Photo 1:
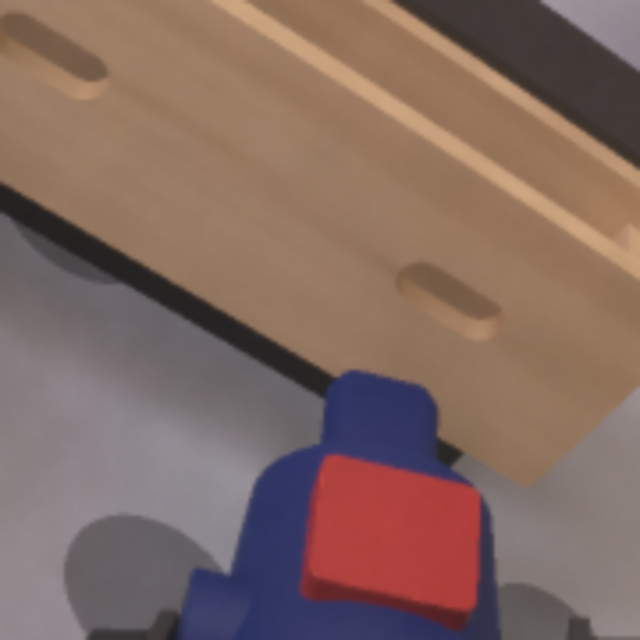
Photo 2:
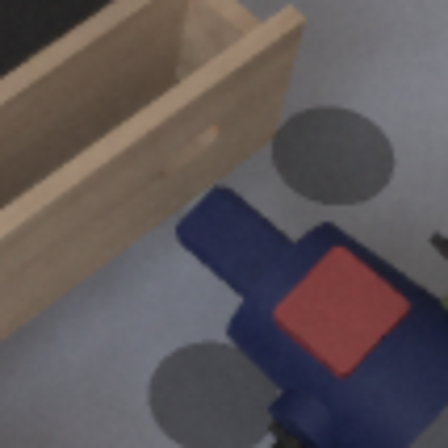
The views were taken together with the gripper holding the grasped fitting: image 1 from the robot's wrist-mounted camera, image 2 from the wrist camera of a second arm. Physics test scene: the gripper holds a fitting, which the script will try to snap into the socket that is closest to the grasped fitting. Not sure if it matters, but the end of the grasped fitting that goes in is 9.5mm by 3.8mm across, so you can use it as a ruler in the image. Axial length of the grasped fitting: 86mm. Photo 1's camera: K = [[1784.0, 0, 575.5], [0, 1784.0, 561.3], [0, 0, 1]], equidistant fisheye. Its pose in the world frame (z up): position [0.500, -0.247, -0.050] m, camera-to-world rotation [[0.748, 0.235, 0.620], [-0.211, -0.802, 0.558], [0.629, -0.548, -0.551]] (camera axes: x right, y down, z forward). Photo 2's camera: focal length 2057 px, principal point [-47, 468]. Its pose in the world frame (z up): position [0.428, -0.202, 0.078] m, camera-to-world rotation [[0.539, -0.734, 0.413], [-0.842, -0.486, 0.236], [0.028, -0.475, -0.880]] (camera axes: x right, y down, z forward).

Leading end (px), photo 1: [384, 390]
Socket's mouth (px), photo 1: [450, 301]
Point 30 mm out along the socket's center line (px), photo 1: [426, 563]
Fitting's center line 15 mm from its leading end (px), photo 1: [370, 525]
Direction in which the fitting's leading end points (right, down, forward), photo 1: [-0.01, -0.75, 0.66]
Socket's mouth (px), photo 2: [190, 151]
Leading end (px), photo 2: [196, 208]
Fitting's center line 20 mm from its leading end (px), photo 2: [314, 310]
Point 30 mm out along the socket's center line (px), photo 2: [368, 308]
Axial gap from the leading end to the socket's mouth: 3 mm
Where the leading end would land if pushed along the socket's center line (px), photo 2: [181, 194]
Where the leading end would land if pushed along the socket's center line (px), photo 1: [386, 369]
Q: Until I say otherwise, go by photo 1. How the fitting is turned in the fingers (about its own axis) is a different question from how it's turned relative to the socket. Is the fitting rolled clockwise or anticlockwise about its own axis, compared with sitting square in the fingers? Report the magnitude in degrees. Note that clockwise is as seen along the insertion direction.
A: 18° clockwise
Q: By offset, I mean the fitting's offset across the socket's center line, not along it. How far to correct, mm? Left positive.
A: -5 mm
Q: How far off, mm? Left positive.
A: 5 mm
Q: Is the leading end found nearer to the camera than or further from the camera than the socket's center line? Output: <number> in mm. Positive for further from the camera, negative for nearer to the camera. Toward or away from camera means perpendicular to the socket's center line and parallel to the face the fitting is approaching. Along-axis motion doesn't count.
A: 8
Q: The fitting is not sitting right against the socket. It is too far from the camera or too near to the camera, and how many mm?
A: Too far from the camera, by 8 mm.
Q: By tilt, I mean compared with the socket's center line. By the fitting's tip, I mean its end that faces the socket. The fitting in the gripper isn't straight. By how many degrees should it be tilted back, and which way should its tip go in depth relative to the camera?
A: 4°, tip away from the camera
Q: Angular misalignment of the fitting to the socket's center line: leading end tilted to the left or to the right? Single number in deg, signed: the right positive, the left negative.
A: -1
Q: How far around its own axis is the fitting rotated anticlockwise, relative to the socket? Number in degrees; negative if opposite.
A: 20
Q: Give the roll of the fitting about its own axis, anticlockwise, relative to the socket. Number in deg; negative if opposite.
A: 20
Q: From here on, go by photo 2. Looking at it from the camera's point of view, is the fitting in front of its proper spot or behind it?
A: behind
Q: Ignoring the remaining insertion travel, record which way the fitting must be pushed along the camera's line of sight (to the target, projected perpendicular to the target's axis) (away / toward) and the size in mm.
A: Toward, 8 mm
